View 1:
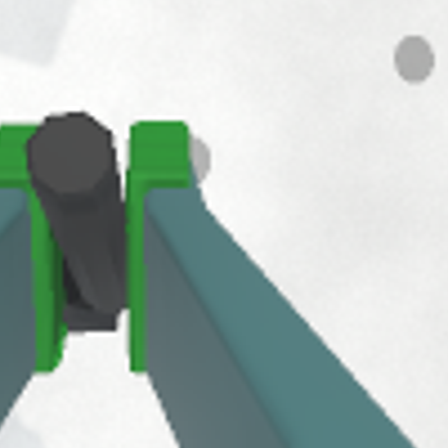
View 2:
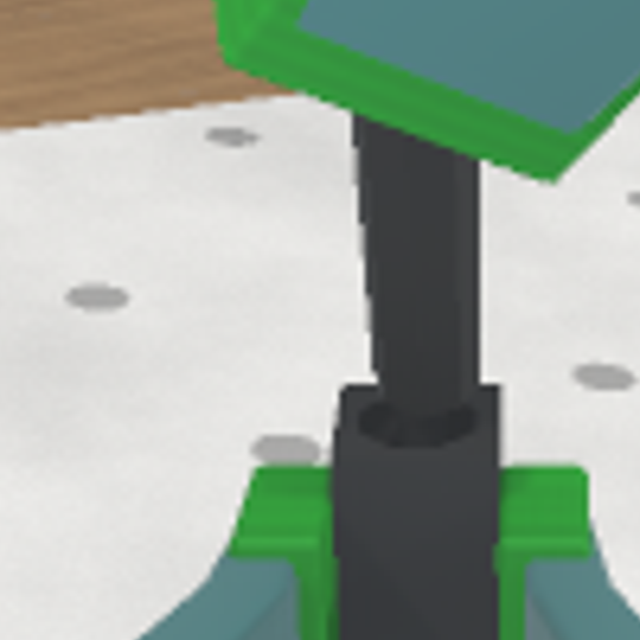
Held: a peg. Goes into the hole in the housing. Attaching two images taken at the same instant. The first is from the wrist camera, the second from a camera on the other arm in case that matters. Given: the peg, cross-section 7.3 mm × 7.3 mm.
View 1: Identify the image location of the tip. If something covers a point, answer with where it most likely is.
(110, 285)
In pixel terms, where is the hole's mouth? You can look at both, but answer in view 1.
(85, 276)
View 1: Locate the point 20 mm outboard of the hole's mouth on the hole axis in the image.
(154, 266)
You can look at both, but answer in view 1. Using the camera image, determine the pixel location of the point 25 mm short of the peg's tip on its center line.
(101, 255)
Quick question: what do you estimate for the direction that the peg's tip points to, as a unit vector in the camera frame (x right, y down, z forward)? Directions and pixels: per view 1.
[0.02, 0.18, 0.98]
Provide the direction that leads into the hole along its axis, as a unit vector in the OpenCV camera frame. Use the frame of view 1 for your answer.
[-0.45, 0.09, 0.89]
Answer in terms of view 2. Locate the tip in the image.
(427, 377)
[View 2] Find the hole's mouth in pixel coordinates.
(417, 420)
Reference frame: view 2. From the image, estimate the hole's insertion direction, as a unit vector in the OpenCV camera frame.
[0.00, 0.84, 0.54]
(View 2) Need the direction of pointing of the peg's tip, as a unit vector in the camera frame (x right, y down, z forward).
[-0.02, 0.49, 0.87]
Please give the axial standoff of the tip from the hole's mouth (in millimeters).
2 mm
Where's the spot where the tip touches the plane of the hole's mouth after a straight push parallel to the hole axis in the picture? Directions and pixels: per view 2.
(428, 402)
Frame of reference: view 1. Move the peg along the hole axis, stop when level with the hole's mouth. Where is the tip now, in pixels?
(104, 286)
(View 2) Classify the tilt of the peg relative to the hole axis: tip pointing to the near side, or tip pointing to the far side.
Far side
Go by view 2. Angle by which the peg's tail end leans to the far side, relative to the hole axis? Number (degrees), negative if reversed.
-28
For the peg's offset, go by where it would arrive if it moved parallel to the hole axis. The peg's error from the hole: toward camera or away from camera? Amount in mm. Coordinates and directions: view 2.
Away from camera, 3 mm.
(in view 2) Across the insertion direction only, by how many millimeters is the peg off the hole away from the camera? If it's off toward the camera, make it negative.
+3 mm
